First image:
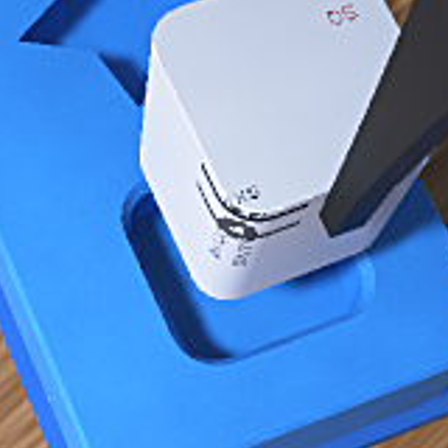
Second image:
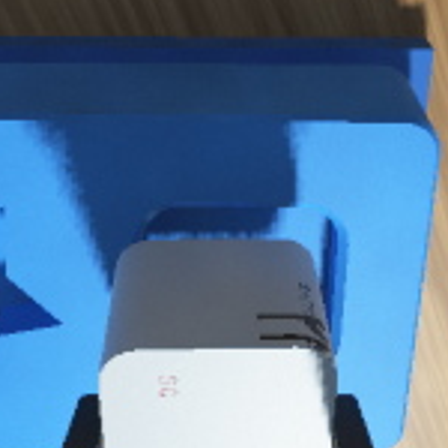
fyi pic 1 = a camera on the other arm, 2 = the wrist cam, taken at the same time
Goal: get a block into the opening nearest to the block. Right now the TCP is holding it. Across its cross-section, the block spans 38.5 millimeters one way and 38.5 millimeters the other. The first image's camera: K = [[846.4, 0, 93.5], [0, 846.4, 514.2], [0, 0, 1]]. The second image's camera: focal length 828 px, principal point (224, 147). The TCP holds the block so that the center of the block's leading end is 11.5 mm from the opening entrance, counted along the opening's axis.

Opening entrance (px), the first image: (247, 247)
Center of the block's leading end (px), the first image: (258, 190)
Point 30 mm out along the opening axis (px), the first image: (281, 155)
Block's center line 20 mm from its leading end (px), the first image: (281, 124)
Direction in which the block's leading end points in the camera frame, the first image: [-0.01, 0.19, 0.98]
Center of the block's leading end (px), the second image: (215, 320)
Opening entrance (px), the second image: (240, 294)
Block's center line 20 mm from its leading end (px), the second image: (217, 391)
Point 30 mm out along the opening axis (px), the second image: (242, 394)
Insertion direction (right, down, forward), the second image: [0.00, -0.44, 0.90]
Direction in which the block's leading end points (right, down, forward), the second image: [-0.02, -0.45, 0.89]
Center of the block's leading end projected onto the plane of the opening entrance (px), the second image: (216, 286)
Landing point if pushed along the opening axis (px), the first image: (246, 222)
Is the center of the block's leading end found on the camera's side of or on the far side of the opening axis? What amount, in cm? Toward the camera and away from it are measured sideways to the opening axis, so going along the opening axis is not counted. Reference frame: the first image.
0.52 cm to the far side
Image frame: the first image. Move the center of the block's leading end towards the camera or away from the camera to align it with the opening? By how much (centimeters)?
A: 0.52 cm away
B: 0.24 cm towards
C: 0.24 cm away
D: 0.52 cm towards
D
